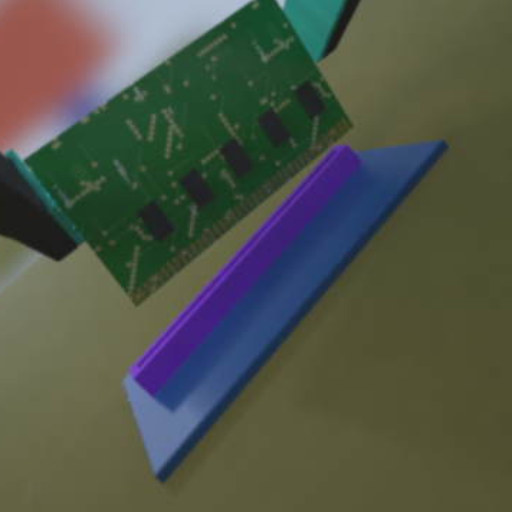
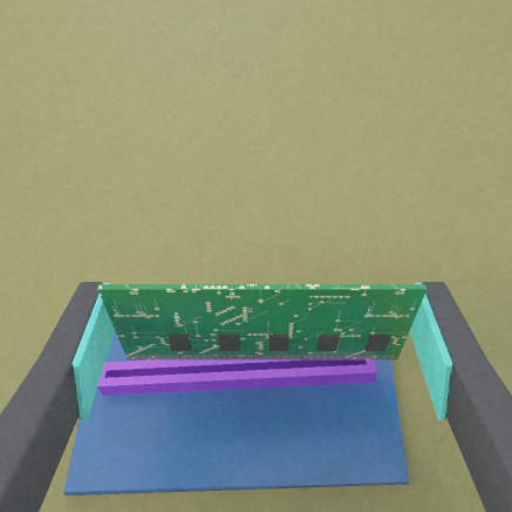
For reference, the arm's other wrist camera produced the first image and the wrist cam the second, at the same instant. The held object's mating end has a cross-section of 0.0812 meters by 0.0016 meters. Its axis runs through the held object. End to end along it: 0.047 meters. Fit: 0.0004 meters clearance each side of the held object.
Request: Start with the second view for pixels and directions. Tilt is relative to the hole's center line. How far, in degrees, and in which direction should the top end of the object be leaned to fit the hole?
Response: 6° to the left

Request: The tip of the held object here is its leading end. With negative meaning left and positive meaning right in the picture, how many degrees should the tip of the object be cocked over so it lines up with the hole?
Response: 6°

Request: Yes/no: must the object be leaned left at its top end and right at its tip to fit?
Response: yes

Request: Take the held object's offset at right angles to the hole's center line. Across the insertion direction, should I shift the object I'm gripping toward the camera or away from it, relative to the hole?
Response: I should shift it away from the camera.

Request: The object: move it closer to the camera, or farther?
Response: Farther

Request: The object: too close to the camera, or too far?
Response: Too close

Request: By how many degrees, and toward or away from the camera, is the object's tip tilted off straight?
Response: 6 degrees, away from the camera.

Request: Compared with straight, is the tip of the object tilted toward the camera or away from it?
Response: The tip is tilted 6° away from the camera.

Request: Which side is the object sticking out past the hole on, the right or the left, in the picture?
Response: right
